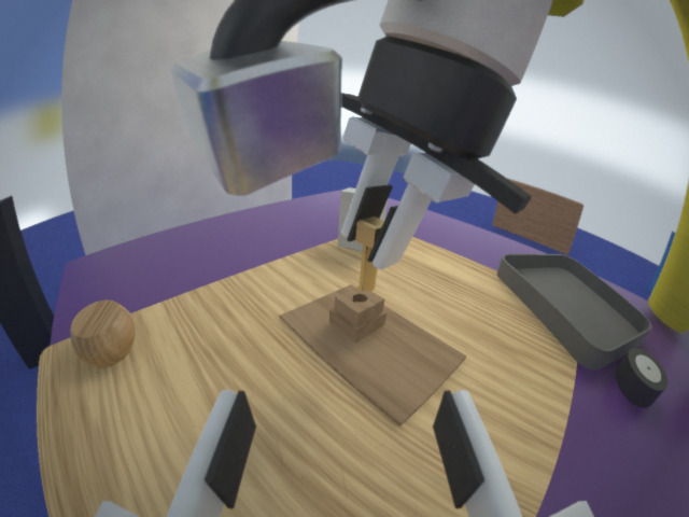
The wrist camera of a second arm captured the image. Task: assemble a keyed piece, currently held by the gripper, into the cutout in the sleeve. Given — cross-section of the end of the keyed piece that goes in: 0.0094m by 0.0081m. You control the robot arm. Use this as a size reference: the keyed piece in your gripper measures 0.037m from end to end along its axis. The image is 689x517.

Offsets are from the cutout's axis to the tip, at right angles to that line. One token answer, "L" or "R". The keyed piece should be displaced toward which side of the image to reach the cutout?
L

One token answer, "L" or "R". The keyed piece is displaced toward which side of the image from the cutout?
R

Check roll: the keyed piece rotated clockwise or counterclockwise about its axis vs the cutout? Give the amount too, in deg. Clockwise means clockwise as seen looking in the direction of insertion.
Unclear from this view: somewhere between 18.0° clockwise and 10.0° counterclockwise. I'd look again from closer, or from another side.

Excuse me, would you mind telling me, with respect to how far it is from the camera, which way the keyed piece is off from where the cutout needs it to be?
Too near the camera

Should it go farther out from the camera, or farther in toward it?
Farther out from the camera, 17.3 mm.

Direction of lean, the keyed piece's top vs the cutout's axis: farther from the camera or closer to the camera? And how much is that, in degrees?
0.0°
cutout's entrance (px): (360, 297)
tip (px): (367, 287)
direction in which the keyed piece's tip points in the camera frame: [-0.06, 0.89, 0.46]
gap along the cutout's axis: 19.2 mm
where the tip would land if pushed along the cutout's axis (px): (363, 316)
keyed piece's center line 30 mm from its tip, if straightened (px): (373, 234)
